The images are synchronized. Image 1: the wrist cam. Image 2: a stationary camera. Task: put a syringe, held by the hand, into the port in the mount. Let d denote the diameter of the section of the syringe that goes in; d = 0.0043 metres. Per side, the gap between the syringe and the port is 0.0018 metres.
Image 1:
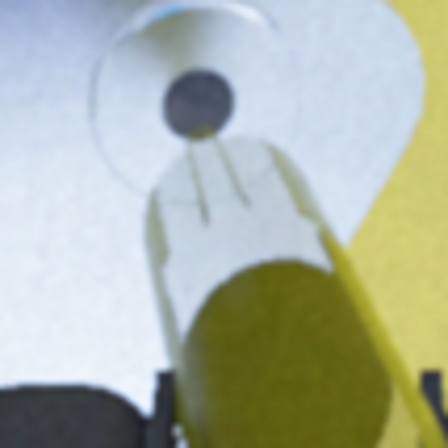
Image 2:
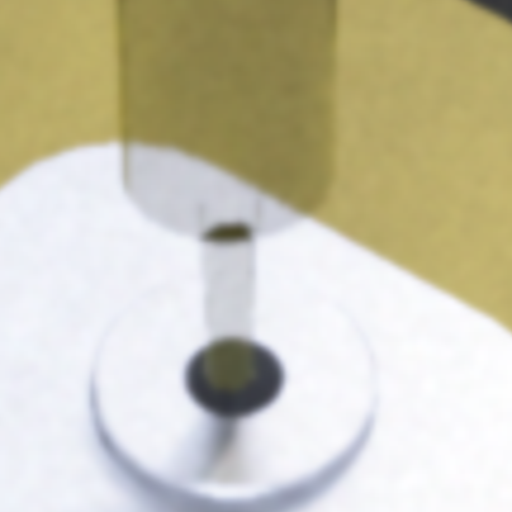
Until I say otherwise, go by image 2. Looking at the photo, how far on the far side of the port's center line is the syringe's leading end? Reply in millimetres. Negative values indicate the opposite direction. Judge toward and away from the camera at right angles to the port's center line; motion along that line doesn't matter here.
-2.5
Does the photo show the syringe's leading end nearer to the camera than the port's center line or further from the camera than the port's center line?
Nearer
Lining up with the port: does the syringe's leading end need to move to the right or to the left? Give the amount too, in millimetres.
Right, 0.3 mm
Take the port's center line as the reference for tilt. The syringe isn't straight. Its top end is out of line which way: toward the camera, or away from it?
away
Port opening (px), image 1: (198, 105)
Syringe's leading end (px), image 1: (202, 145)
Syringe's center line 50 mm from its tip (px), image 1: (293, 402)
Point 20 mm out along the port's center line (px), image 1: (229, 205)
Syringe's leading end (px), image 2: (230, 374)
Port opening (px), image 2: (234, 377)
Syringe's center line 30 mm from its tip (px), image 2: (226, 65)
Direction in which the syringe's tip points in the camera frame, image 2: [0.01, 0.75, 0.66]
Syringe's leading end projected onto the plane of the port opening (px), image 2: (230, 403)
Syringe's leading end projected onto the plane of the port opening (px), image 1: (197, 129)
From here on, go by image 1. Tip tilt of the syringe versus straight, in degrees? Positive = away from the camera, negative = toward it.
+8°
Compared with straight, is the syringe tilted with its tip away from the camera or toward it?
It's tilted with its tip away from the camera.
